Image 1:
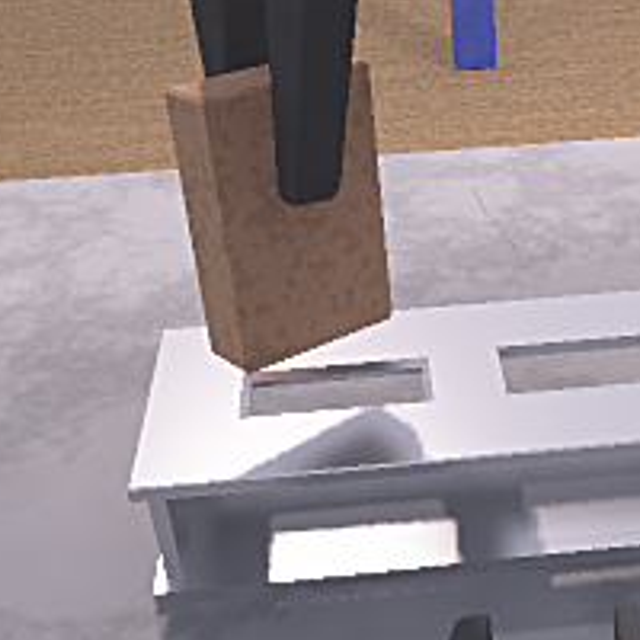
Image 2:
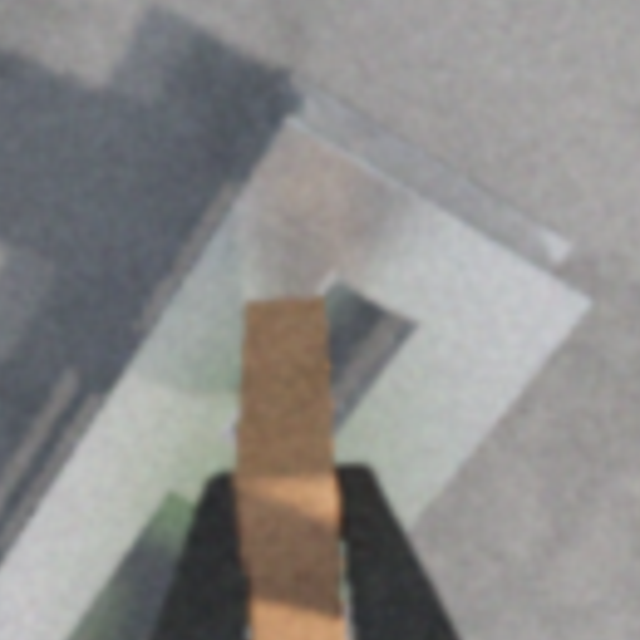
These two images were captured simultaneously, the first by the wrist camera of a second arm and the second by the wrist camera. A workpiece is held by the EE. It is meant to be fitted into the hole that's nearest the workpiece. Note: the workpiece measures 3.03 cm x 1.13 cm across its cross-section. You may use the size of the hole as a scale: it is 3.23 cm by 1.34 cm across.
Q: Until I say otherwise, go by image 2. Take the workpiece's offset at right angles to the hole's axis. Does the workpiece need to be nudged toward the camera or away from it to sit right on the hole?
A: Away from it
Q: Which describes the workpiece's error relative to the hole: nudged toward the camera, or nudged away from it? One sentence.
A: It's nudged toward the camera.
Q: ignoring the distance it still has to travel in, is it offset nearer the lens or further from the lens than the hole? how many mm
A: nearer the lens, 6.4 mm
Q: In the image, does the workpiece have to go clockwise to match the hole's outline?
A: Yes.
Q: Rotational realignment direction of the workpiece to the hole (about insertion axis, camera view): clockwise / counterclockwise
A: clockwise
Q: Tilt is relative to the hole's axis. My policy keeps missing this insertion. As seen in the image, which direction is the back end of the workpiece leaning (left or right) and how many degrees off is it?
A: Right, 3 degrees
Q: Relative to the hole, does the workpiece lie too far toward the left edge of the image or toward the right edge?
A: It lies too far toward the left edge.
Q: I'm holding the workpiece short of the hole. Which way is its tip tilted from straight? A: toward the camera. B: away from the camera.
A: A
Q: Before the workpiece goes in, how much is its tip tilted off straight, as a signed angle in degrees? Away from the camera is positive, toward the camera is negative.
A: -2°
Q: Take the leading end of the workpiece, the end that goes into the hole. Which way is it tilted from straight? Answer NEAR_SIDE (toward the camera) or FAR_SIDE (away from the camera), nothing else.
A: NEAR_SIDE
